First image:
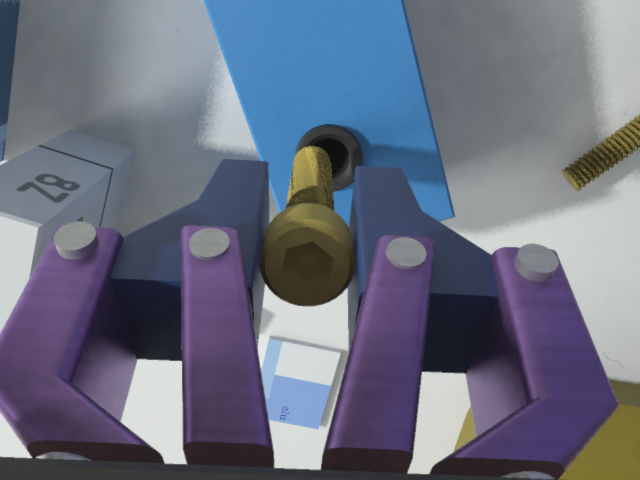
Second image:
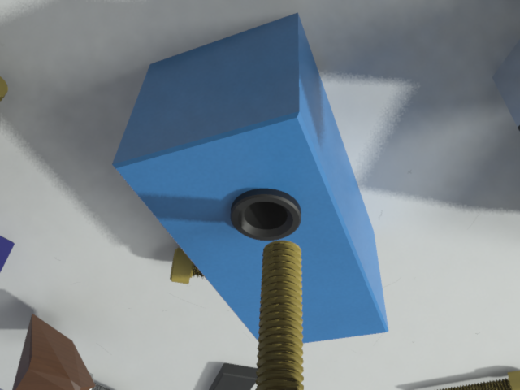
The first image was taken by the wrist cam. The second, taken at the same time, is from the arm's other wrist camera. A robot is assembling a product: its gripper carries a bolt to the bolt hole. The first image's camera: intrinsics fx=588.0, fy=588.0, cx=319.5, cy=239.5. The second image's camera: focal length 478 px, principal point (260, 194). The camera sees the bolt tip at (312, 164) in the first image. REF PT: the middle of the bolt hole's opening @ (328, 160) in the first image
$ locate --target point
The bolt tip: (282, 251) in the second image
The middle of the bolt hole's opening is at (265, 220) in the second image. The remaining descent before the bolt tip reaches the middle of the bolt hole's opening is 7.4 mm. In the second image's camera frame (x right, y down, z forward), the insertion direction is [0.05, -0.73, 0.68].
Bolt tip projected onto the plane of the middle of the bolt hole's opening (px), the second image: (282, 222)
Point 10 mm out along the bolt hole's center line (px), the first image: (329, 172)

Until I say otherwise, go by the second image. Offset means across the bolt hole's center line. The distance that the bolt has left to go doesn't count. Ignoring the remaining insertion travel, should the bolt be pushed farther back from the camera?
No.
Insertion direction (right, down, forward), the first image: [0.00, -0.37, 0.93]
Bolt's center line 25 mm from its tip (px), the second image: (279, 373)
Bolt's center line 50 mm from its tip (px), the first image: (307, 262)
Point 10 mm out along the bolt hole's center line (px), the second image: (263, 258)

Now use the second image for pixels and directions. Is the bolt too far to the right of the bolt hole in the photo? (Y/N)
Y
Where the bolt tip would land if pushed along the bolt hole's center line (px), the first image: (312, 155)
